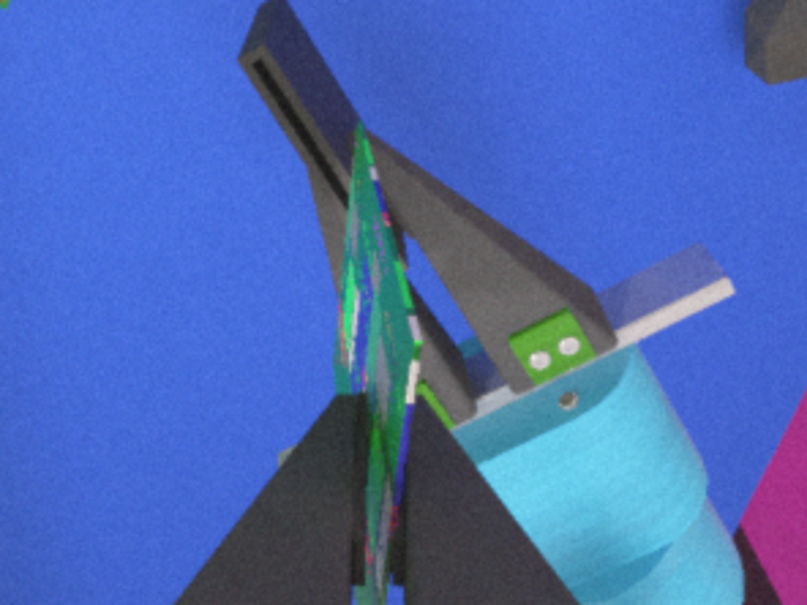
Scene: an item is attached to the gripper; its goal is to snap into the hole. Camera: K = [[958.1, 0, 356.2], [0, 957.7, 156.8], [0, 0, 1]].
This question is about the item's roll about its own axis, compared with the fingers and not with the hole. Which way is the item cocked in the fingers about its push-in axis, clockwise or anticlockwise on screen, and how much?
clockwise, 6°
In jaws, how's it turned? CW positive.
+6°
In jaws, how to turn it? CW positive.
-6°
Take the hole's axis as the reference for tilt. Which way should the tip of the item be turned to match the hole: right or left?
Right
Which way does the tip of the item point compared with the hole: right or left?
Left
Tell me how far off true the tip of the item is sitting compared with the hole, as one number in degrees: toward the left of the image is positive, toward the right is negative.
4°
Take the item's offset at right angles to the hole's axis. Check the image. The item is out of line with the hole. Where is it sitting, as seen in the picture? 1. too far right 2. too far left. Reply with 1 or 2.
1
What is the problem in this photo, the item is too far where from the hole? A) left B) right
B
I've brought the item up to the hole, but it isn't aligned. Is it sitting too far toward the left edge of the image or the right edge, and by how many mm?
The right edge, 4.6 mm
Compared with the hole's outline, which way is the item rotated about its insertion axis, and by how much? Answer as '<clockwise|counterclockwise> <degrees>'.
clockwise 36
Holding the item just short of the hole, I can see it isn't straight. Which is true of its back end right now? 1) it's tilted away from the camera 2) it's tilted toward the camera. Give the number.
2
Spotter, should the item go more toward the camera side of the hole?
Yes
